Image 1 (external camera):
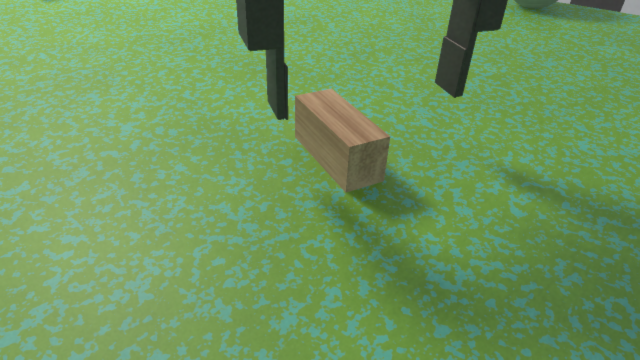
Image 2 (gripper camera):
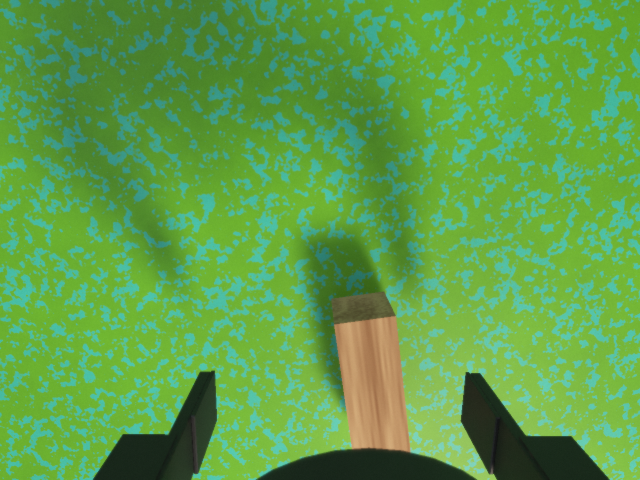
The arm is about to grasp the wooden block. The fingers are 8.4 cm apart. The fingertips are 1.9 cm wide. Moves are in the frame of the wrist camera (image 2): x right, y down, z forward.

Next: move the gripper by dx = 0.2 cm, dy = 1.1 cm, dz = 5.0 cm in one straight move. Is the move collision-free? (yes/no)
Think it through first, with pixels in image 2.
Path of the gripper's tip: (340, 395) to (340, 378)
Height above the table: 3.3 cm to -1.4 cm
After 3.7 cm, a finger hits the table at (238, 362).
Answer: no
